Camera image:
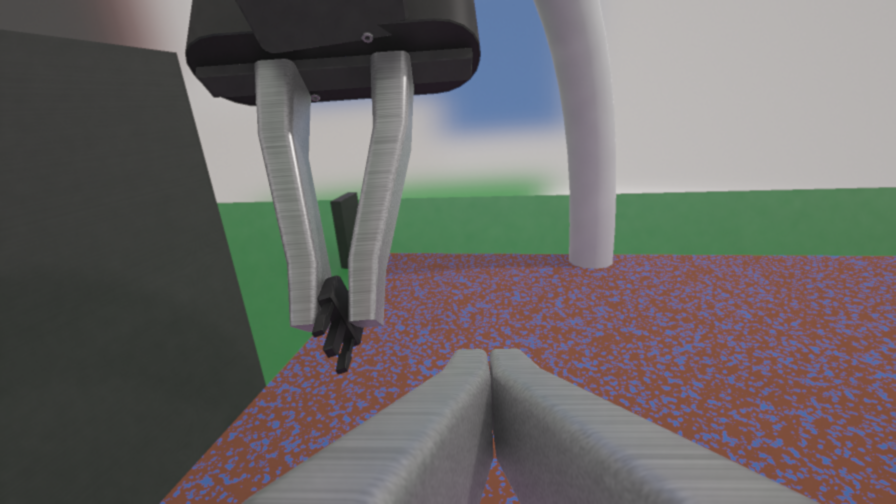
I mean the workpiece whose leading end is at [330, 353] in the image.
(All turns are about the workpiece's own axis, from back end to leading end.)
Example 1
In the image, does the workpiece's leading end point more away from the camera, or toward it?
Toward
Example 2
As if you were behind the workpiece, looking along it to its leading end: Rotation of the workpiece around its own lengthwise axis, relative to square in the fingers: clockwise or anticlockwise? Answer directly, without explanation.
Clockwise
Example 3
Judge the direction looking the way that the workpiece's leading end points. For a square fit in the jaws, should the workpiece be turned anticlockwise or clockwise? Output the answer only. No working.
Anticlockwise
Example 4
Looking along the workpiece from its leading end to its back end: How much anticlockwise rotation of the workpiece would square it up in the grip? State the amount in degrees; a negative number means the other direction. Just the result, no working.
-16
